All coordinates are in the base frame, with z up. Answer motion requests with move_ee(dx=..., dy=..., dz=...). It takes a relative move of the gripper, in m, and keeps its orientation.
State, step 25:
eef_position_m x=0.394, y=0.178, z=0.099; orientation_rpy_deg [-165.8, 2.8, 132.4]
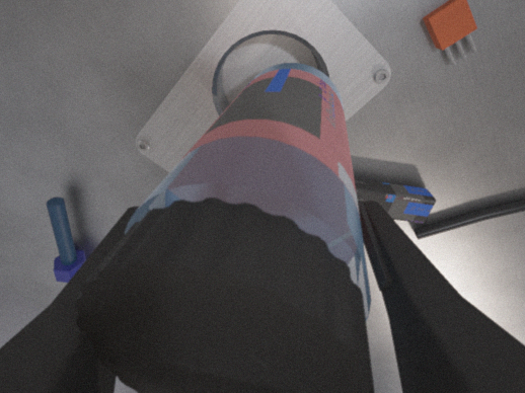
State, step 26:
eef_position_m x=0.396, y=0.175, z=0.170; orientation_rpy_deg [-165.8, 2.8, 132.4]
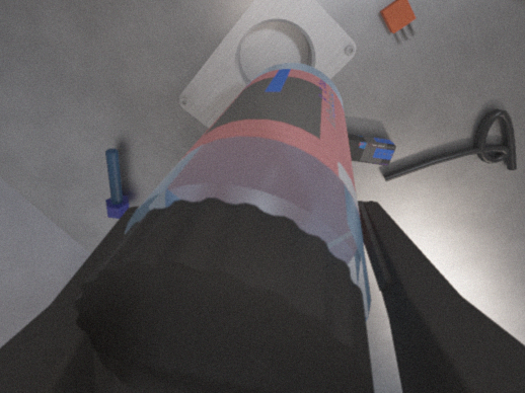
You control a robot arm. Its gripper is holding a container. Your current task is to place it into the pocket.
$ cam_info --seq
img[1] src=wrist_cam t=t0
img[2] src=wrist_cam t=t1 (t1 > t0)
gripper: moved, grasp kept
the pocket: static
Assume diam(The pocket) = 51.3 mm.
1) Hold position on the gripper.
move_ee(dx=0.000, dy=0.000, dz=0.000)
